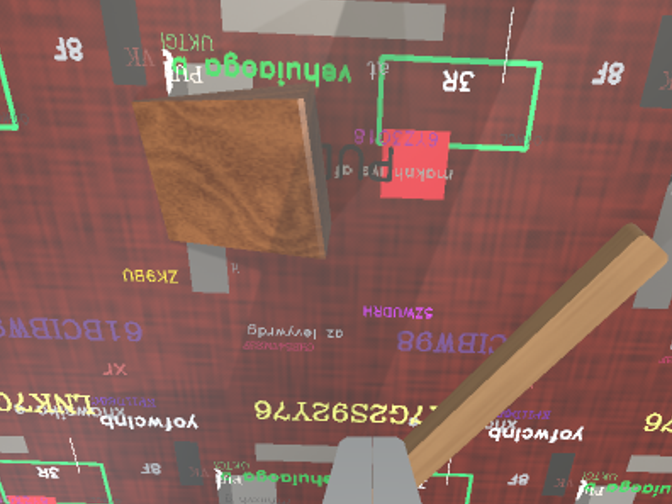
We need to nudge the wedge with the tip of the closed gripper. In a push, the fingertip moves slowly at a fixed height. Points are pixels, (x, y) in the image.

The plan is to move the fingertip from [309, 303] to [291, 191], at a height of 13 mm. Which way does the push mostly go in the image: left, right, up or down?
up

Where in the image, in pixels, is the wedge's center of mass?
[256, 171]

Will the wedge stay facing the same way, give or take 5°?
No
